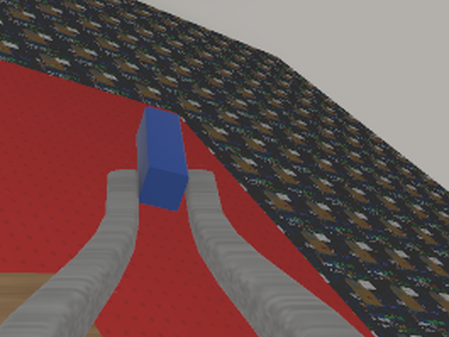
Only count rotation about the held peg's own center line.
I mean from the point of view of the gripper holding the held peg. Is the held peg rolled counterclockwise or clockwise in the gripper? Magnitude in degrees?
16° clockwise

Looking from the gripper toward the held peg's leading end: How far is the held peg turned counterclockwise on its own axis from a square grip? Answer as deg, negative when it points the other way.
-16

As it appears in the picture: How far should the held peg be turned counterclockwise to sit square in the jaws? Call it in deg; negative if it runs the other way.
16

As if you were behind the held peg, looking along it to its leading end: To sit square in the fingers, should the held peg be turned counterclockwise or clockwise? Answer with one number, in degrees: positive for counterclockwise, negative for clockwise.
16
